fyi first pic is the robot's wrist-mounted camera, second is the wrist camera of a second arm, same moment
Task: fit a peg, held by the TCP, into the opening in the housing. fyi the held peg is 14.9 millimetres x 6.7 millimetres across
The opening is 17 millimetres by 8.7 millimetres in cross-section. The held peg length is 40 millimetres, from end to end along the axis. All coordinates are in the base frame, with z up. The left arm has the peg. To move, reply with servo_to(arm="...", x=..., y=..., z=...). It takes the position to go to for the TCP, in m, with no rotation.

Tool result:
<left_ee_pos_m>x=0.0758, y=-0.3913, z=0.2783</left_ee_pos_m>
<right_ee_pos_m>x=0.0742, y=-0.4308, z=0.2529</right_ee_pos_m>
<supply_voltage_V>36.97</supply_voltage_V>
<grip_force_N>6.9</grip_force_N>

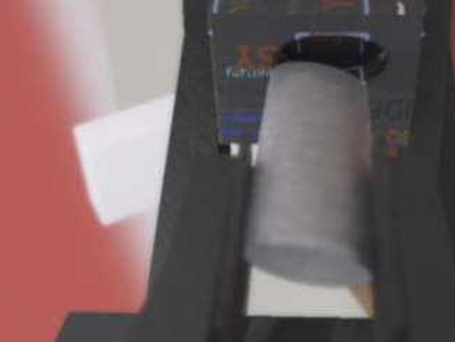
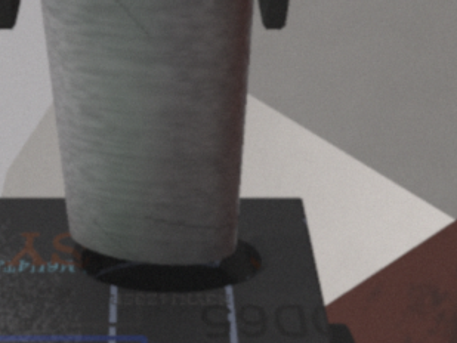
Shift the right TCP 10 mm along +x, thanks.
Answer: servo_to(arm="right", x=0.0842, y=-0.4308, z=0.2529)
